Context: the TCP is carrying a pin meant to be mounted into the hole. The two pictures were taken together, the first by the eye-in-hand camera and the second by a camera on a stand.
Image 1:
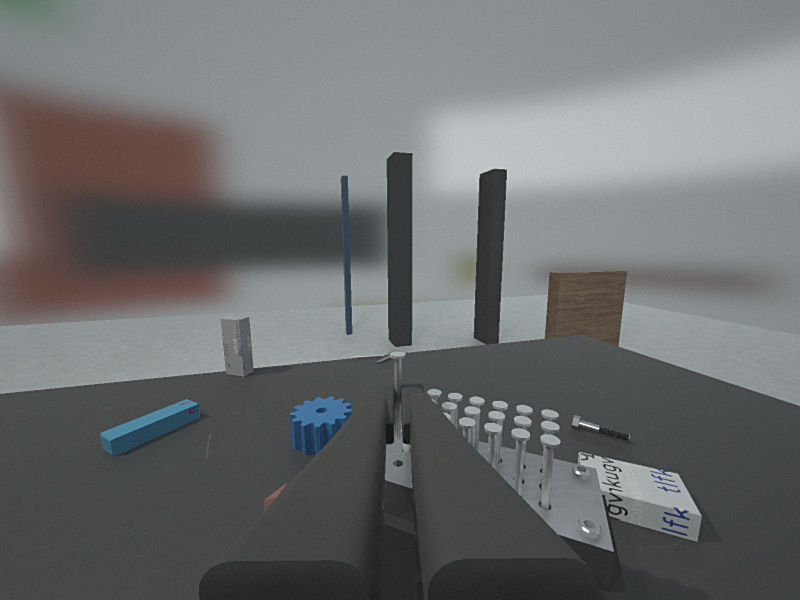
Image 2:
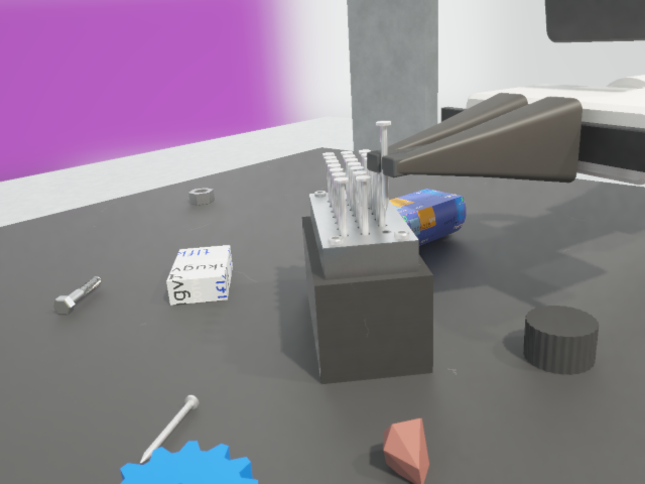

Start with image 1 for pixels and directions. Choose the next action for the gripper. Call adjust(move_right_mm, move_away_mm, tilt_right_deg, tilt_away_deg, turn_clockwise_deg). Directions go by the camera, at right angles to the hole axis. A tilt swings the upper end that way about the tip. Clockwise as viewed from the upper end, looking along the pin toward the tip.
adjust(-0.1, 0.0, 0, 0, 0)
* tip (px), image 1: (398, 442)
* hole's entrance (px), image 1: (398, 463)
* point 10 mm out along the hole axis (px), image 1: (398, 440)
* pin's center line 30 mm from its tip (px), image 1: (397, 369)
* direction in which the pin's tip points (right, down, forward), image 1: [0.00, 0.99, 0.17]
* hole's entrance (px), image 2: (386, 231)
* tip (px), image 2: (385, 211)
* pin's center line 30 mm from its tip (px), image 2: (383, 137)
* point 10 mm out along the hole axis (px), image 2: (385, 208)
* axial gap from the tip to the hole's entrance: 9 mm
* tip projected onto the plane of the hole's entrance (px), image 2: (386, 231)
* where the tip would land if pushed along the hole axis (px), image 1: (398, 463)
